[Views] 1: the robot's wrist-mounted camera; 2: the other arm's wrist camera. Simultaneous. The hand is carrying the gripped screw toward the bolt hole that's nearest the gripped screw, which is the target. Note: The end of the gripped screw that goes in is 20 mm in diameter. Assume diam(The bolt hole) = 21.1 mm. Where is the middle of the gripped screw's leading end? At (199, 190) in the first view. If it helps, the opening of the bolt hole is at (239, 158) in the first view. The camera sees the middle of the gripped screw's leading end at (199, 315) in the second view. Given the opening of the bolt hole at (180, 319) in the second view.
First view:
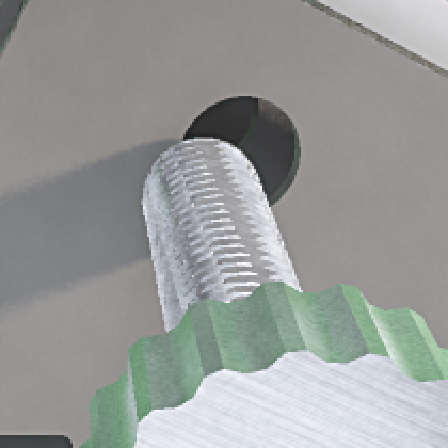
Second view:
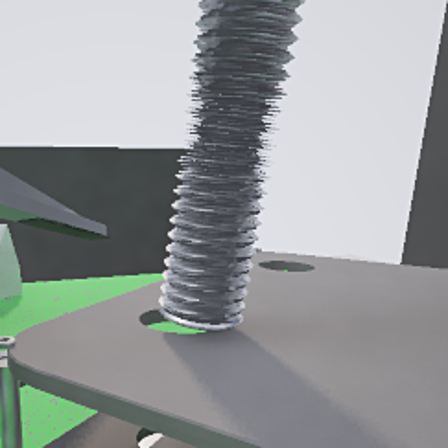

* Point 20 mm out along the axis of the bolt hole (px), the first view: (263, 189)
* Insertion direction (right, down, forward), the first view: [-0.03, -0.44, 0.90]
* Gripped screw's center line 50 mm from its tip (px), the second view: (237, 84)
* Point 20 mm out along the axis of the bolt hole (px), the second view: (183, 241)
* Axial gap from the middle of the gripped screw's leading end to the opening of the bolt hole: 3.4 mm
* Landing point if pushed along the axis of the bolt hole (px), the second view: (198, 329)
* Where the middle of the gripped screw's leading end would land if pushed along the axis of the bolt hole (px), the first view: (195, 185)

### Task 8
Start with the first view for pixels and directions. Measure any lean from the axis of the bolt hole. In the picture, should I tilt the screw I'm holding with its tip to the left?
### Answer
Yes

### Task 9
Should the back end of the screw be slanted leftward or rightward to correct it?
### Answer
It should be slanted rightward.

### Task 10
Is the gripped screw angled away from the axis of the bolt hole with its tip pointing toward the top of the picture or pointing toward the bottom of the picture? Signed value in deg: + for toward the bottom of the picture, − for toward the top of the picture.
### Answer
-6

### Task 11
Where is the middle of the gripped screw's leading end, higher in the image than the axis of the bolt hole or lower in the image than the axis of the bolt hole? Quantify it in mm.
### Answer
Lower, 4.7 mm

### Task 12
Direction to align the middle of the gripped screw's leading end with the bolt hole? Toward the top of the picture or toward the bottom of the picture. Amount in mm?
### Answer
Up, 4.7 mm

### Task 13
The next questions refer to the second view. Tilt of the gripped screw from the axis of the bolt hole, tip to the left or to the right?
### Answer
Left

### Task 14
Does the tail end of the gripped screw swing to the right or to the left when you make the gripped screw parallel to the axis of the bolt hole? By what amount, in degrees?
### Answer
Left, 6 degrees
